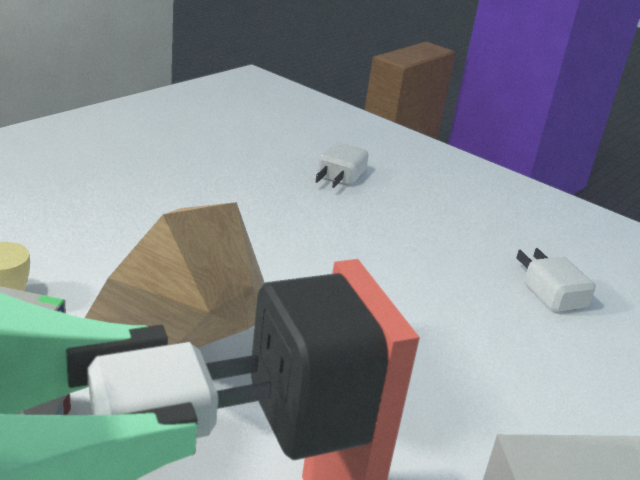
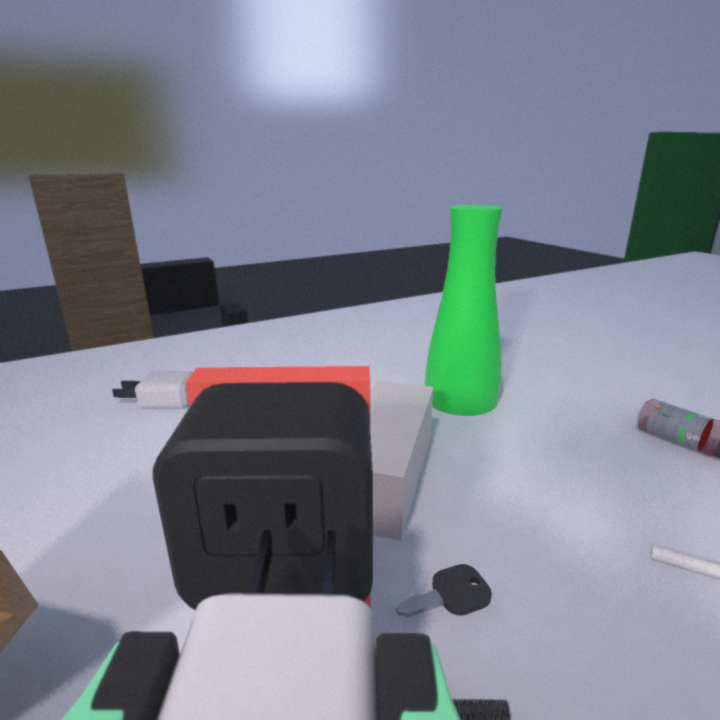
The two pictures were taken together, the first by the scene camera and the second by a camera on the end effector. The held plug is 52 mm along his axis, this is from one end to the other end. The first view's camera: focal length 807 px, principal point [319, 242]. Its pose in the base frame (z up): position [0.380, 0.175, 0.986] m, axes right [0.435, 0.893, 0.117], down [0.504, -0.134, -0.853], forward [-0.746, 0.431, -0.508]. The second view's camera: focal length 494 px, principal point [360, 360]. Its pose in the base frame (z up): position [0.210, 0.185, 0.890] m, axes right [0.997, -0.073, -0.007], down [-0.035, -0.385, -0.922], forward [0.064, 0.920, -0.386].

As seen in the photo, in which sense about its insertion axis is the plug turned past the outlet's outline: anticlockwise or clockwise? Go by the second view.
clockwise

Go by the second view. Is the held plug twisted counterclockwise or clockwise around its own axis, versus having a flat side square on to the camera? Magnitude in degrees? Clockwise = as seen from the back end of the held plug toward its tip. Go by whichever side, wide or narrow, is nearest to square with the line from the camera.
counterclockwise, 7.9 deg

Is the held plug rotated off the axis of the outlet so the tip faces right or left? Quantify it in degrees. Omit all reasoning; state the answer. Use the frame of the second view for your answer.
right, 0.1 deg

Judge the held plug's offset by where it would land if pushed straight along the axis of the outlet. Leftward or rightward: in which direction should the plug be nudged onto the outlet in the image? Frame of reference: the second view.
Leftward

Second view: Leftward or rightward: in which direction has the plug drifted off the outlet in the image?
Rightward
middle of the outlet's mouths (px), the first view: [274, 354]
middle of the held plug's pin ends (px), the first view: [263, 376]
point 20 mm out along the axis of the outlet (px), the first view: [216, 364]
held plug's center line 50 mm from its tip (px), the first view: [102, 405]
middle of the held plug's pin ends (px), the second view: [300, 541]
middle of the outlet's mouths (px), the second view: [261, 517]
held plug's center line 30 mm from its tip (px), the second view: [277, 693]
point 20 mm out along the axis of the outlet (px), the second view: [241, 594]
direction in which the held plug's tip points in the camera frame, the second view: [0.00, -0.40, 0.92]
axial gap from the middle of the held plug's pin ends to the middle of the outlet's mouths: 0.69 cm
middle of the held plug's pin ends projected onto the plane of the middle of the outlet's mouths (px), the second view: [303, 517]
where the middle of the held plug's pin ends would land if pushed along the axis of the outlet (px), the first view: [284, 372]

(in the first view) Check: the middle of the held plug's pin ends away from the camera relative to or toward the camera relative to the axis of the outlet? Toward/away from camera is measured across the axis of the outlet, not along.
toward

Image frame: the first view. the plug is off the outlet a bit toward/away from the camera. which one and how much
toward, 6.6 mm
